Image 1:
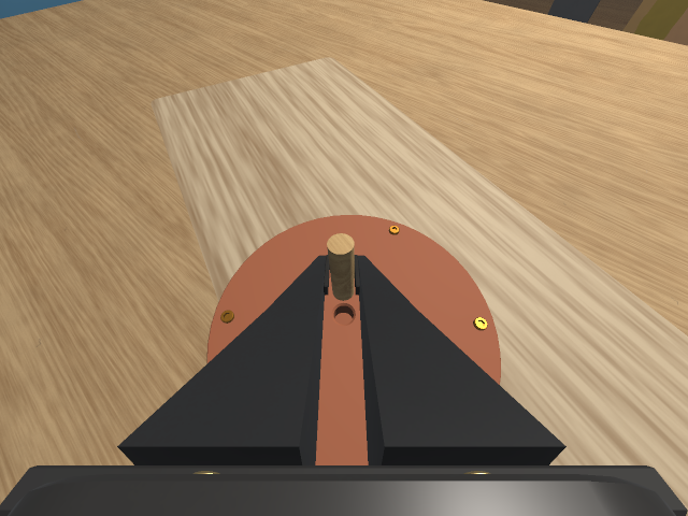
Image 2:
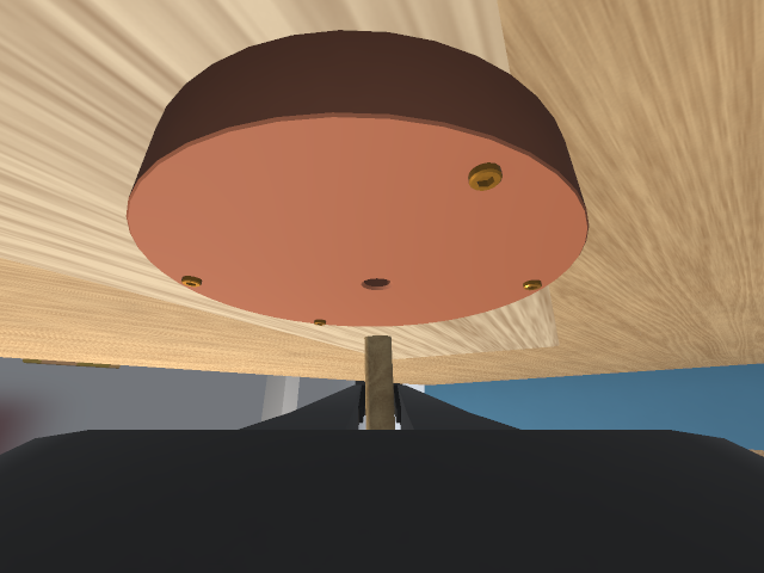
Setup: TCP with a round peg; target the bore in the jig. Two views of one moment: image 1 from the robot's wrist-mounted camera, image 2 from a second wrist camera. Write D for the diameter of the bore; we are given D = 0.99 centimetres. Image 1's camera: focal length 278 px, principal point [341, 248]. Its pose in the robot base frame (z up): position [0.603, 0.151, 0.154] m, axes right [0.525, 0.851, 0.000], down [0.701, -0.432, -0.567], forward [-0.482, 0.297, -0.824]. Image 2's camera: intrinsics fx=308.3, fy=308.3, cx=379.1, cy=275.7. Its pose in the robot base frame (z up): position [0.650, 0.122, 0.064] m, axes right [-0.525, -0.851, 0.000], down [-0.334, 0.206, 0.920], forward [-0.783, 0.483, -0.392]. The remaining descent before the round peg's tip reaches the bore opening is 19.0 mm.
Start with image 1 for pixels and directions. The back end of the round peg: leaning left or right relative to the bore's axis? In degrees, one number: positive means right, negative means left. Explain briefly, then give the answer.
Tip at [343, 291]
30 mm back along its center line: [340, 249]
If it were straight, that would be at [343, 254]
The difference has a component of 2.9 px left
At about 2.78 px/mm, that's 2.9 / 2.78 = 1.0 mm
Its back end leans asin(1.0 / 30) = 2° that way, so its tip points right
Answer: -2

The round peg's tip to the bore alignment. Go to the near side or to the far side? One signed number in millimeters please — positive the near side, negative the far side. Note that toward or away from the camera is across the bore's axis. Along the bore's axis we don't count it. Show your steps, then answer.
Image 1: tip at [343, 291], bore at [343, 314]
Image 2: tip at [377, 337], bore at [377, 284]
Let g be the gap along the axis, d the offset away from image 1's camera, and s the offset to the right in image 1
s ≈ -0.3 mm
In image 1 it looks 10.0 mm out along the axis: 0.36 g + 0.93 d = 10.0
In image 2 it looks 18.9 mm out along the axis: 0.93 g + 0.37 d = 18.9
Solving: g = 19.0 mm, d = 3.4 mm
Answer: 3.4

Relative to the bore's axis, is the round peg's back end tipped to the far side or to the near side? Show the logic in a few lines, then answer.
If it were straight, the round peg would be seen about 26° from end-on
It's seen about 30° from end-on
Its back end leans 30 - 26 = 4° to the far side, so its tip points to the near side
Answer: far side
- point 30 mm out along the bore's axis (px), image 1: [343, 286]
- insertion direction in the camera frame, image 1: [0.00, 0.57, 0.82]
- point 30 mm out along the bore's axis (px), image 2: [377, 367]
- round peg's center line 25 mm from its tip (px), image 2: [380, 413]
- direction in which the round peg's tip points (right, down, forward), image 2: [-0.03, -0.95, 0.32]
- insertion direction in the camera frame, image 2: [0.00, -0.92, 0.39]
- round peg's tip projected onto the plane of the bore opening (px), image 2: [377, 287]
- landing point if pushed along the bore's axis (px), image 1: [343, 307]

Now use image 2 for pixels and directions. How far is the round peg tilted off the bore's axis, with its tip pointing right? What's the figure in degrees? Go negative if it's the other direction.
-2

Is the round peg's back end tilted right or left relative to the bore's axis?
right
